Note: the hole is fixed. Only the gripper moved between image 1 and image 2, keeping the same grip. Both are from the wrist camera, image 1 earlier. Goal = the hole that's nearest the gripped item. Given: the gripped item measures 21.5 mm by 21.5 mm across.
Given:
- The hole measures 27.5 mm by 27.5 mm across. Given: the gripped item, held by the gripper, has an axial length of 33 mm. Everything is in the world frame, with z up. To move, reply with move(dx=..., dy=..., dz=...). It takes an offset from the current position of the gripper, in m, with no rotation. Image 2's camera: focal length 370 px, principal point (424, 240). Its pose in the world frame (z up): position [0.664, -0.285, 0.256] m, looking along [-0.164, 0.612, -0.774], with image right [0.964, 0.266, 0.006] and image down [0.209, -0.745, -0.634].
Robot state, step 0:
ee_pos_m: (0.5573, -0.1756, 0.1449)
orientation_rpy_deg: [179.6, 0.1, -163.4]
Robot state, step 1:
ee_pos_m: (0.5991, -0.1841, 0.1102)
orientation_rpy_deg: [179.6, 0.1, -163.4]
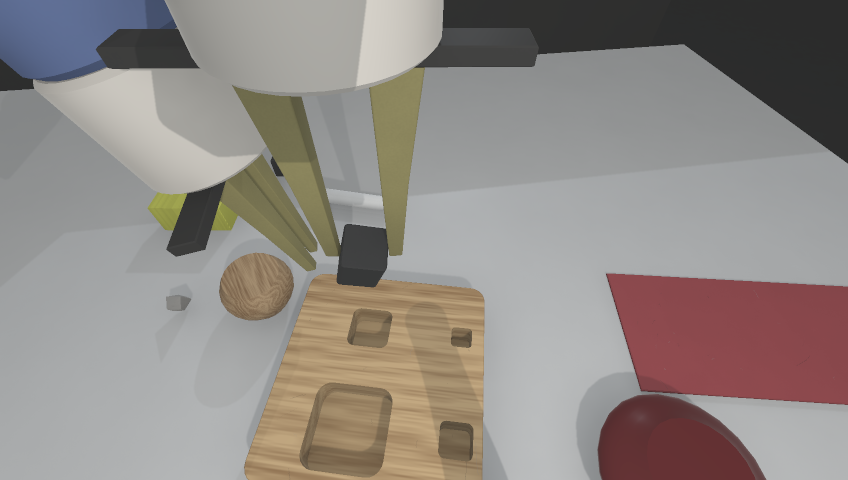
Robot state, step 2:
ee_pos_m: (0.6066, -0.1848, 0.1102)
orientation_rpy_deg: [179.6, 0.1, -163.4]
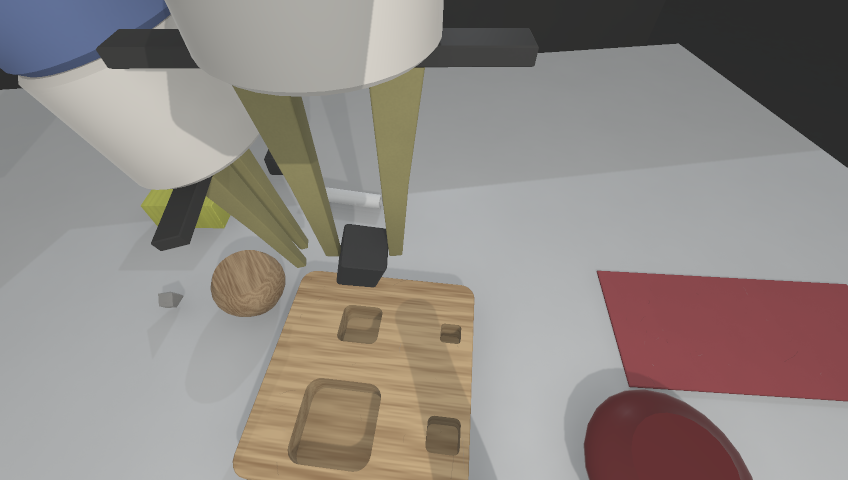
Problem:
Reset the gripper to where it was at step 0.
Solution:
move(dx=-0.0493, dy=0.0092, dz=0.0347)
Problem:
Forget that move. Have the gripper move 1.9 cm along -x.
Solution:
move(dx=-0.0190, dy=0.0000, dz=0.0000)
